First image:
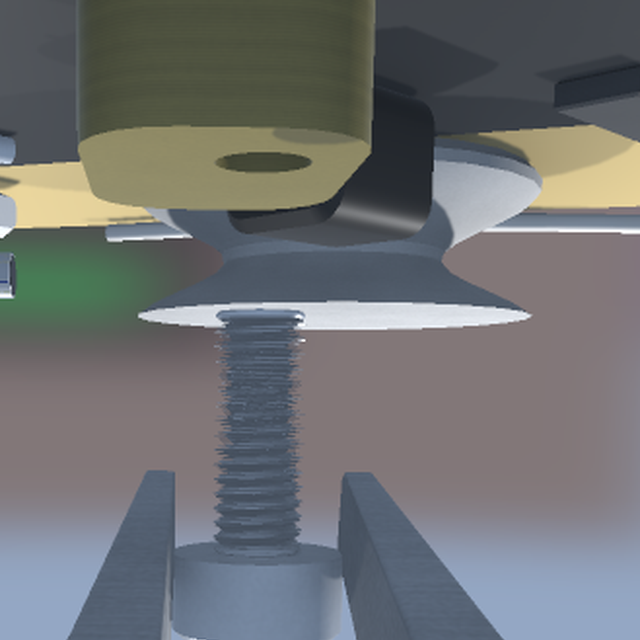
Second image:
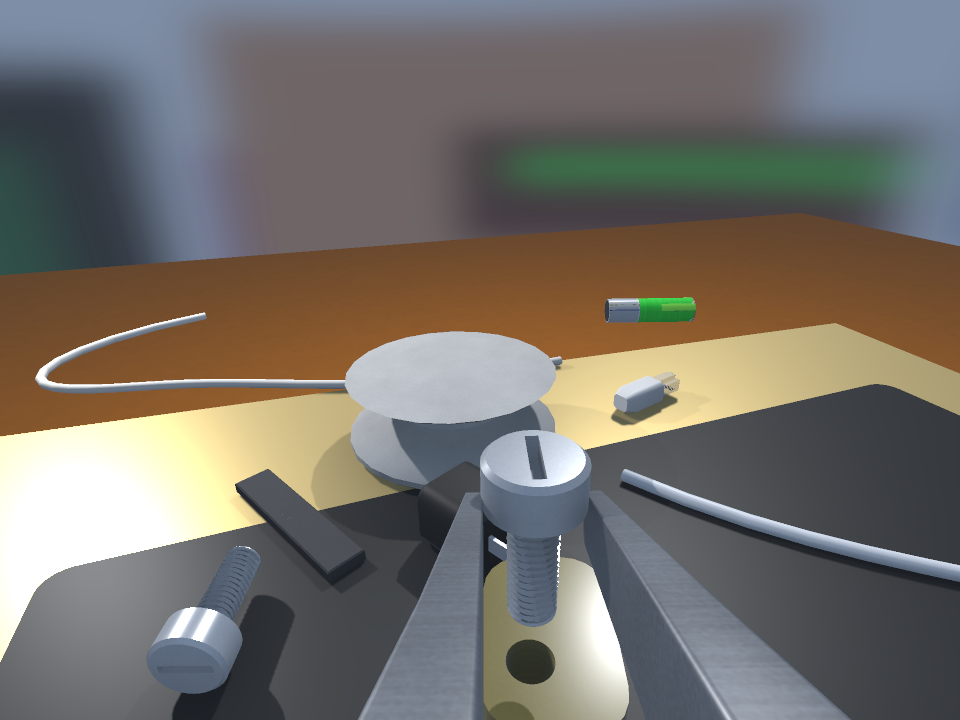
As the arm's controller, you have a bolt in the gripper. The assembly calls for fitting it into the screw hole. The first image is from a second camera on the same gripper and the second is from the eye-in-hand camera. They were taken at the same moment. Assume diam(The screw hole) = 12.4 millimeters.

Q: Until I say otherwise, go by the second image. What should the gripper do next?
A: It's lined up and straight, so push it straight in.
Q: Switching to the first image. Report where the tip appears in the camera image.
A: x=260, y=312
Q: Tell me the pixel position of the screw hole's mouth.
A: x=263, y=162
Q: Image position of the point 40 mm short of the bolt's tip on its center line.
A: x=256, y=616
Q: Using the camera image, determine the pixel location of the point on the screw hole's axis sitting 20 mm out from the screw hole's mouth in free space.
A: x=260, y=324
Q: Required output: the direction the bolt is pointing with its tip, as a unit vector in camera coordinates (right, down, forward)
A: [0.01, -0.99, -0.14]
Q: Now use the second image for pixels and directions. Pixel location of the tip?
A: x=531, y=607
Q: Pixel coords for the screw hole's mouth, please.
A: x=530, y=661
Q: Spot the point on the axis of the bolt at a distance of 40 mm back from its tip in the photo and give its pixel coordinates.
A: x=535, y=466
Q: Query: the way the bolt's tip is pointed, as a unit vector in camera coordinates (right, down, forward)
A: [0.02, 0.91, 0.41]
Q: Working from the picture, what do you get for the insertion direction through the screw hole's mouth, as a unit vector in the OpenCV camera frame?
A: [0.02, 0.91, 0.41]
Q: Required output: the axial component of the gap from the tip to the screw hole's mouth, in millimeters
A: 18 mm
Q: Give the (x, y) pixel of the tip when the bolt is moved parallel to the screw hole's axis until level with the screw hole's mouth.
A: x=530, y=660
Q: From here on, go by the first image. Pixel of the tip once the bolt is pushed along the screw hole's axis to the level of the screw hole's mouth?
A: x=263, y=162
